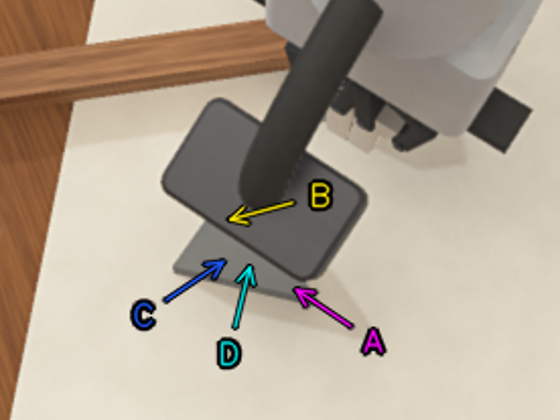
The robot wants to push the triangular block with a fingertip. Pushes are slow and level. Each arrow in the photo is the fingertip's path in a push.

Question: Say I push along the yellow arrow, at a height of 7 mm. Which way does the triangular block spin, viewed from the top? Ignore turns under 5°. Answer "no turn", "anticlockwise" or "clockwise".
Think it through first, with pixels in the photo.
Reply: The push goes from (293, 202) to (230, 219).
In the photo, it goes mostly left.
The center of mass is at (241, 252).
The push's line passes above the center of mass.
Pushing left, above the center of mass, turns it counterclockwise.
Answer: anticlockwise
